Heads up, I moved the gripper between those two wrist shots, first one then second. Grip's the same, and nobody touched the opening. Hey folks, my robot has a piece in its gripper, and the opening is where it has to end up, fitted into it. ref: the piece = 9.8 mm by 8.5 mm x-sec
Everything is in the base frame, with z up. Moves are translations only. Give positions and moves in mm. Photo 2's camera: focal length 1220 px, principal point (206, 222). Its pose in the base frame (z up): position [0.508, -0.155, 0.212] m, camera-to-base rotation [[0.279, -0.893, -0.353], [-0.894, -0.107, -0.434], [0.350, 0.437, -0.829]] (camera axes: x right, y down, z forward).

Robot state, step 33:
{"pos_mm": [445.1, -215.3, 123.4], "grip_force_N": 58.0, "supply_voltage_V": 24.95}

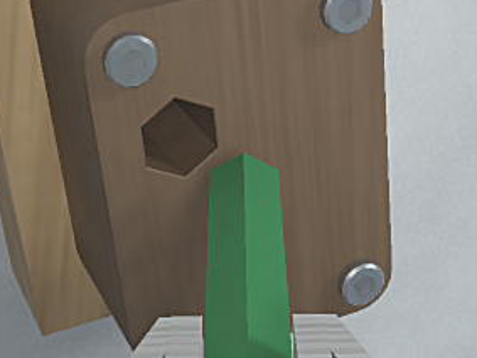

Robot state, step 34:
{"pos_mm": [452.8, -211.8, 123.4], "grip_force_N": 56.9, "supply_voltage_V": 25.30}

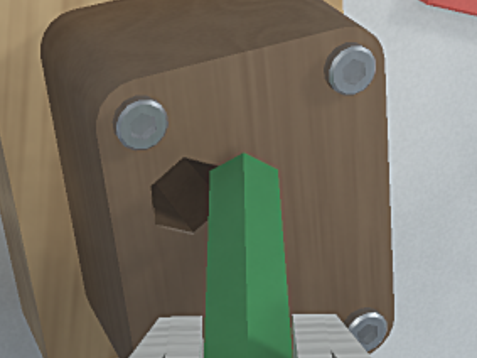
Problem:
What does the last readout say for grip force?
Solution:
56.9 N
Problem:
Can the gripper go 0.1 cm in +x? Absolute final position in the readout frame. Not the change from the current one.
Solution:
[453.8, -211.8, 123.4]
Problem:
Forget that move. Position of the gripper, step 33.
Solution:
[445.1, -215.3, 123.4]
